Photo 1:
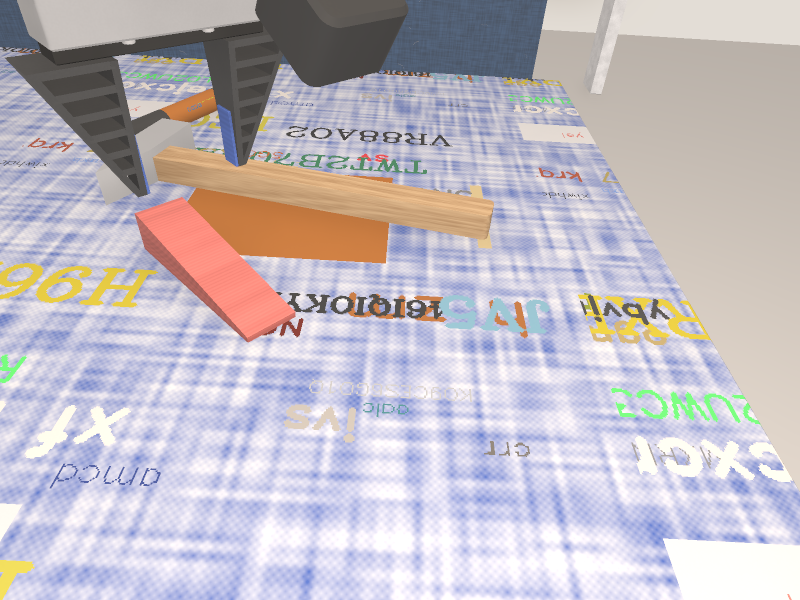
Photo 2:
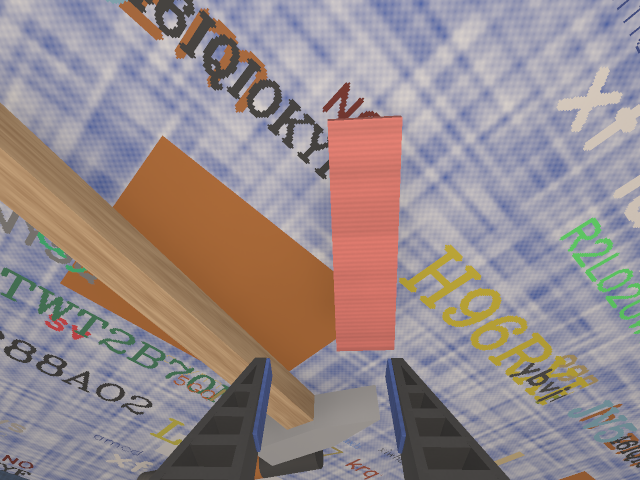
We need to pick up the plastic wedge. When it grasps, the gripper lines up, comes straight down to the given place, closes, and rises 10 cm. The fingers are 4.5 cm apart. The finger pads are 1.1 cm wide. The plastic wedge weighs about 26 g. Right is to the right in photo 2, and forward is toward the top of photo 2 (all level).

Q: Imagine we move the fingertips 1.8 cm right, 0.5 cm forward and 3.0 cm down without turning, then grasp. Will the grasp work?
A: Yes
